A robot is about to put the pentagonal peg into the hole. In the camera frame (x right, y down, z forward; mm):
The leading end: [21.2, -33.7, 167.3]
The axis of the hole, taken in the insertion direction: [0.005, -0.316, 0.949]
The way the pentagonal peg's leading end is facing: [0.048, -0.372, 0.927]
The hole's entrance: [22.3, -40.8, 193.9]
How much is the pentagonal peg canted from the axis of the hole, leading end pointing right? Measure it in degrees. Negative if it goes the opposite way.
+2

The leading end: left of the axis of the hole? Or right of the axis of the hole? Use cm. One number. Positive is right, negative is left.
-0.10

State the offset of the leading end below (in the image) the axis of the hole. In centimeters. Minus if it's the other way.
-0.17

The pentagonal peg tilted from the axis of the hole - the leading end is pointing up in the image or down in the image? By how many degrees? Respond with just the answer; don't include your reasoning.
3° up
